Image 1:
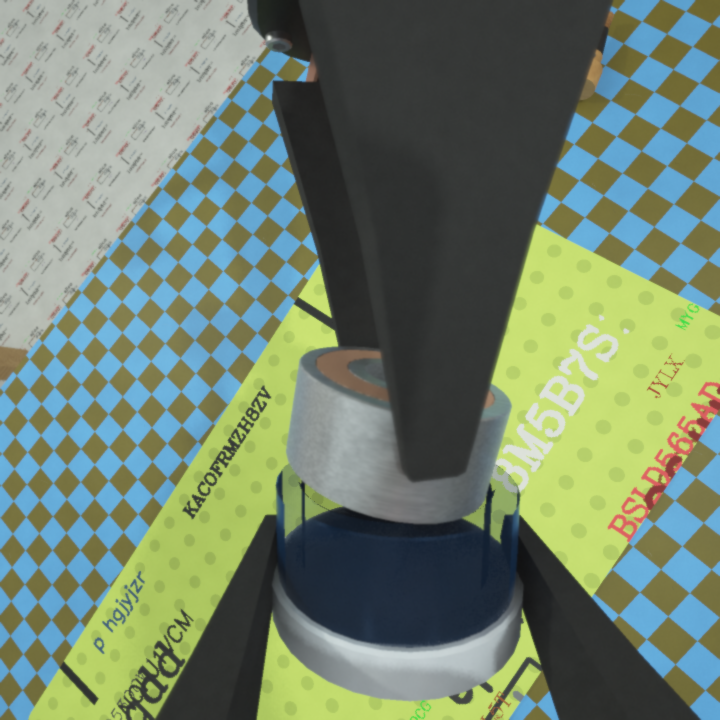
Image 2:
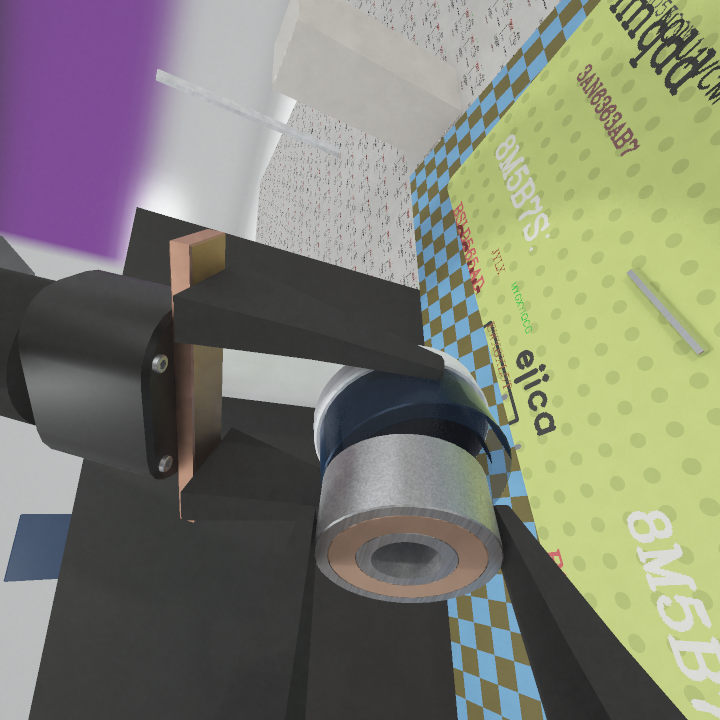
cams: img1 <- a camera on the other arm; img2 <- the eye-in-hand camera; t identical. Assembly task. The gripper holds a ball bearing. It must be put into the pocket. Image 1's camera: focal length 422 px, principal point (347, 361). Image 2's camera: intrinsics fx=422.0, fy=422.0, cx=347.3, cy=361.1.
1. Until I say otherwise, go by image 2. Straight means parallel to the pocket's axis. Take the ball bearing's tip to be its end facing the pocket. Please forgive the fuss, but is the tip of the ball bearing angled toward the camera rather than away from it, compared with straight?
Yes

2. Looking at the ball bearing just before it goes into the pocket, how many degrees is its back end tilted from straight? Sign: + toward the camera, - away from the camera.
-6°

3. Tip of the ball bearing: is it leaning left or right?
Right.

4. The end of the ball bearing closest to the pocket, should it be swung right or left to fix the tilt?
It should be swung left.

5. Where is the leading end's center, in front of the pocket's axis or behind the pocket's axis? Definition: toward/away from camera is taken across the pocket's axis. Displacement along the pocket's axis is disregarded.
in front

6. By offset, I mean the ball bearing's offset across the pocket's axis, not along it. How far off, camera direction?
4.8 mm too close to the camera.

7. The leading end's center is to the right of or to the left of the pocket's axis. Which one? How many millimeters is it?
4.1 mm left
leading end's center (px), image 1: (385, 459)
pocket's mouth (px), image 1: (394, 474)
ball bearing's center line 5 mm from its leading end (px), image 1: (390, 436)
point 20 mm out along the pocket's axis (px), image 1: (395, 383)
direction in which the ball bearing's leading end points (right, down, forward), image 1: [-0.17, 0.95, 0.26]
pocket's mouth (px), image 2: (417, 481)
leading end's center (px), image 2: (403, 489)
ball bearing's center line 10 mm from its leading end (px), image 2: (404, 527)
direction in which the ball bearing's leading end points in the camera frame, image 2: [0.07, -0.61, 0.79]
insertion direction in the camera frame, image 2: [-0.09, -0.48, 0.87]
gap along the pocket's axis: 5.7 mm
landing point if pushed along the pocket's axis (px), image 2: (398, 473)
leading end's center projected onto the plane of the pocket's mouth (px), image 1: (384, 486)

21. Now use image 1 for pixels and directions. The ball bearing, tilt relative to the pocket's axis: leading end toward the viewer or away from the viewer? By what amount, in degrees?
6° away

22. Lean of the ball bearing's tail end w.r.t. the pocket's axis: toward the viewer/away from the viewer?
toward
